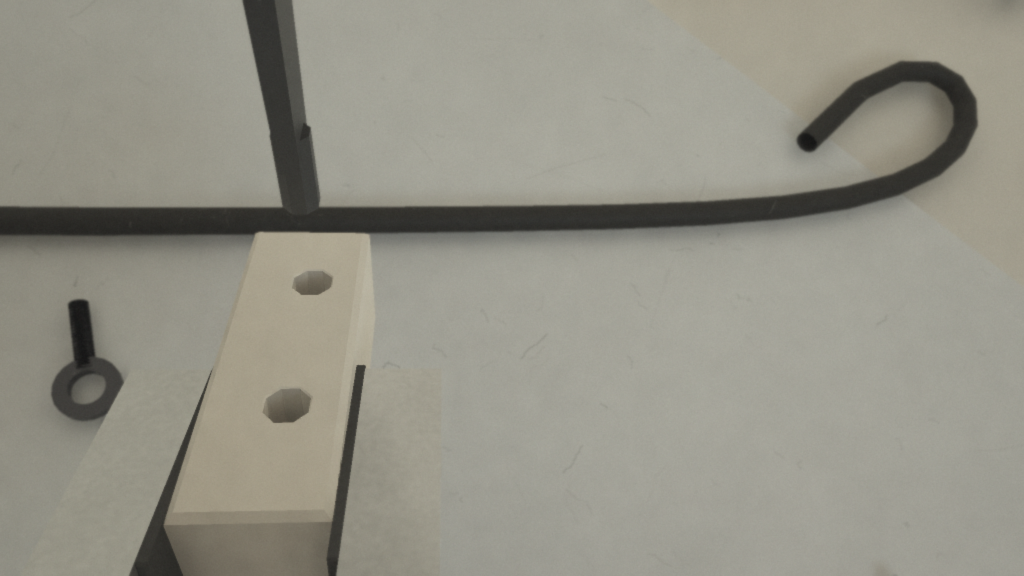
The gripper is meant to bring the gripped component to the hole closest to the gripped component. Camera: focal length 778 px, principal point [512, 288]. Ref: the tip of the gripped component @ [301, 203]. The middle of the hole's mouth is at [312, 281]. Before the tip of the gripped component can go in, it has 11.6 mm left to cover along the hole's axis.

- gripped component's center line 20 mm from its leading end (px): [276, 43]
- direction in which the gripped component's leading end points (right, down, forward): [-0.07, 0.70, 0.71]
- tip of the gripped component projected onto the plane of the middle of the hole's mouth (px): [312, 280]
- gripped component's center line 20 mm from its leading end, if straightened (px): [278, 34]

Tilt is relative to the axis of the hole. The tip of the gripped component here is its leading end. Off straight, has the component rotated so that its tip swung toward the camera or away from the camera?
Away from the camera

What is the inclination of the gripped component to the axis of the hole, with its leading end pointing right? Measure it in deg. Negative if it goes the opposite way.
1

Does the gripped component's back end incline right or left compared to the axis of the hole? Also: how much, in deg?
left, 1°

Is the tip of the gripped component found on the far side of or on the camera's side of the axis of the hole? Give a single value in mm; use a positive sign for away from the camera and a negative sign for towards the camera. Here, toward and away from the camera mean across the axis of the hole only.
0.2
